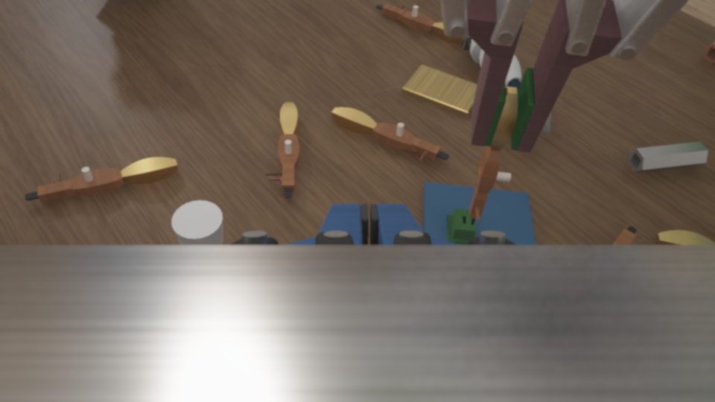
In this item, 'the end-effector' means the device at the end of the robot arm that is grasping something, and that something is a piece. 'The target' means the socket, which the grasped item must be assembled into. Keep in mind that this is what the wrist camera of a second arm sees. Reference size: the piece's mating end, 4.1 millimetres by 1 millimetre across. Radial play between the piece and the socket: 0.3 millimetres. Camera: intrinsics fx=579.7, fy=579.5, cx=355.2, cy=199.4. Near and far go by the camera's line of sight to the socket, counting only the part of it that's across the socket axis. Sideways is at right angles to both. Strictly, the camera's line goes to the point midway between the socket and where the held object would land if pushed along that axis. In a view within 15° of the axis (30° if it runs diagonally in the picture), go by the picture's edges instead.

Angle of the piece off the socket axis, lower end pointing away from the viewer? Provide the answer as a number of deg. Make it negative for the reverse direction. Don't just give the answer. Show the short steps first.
If it were straight, the piece would be seen about 42° from end-on
It's seen about 46° from end-on
Its back end leans 46 - 42 = 4° away from the viewer, so its lower end points toward the viewer
Answer: -4

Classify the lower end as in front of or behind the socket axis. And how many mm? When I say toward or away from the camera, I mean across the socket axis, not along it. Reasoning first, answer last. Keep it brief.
Lower end at (471, 223), socket at (464, 219)
Gap along the axis ≈ 5.6 mm
Pushed straight in, it lands at (469, 230)
Its miss has a component of 9.0 px toward the viewer
Scale that way ≈ 1.58 px/mm
Offset = 9.0 / 1.58 = 5.7 mm
Answer: 5.7 mm in front

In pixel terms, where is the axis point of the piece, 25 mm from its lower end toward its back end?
(483, 183)

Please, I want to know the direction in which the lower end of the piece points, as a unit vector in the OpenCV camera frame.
[-0.07, 0.72, 0.69]

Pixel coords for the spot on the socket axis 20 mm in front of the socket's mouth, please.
(473, 191)

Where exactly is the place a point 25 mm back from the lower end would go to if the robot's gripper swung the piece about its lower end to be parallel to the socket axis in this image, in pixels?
(483, 186)
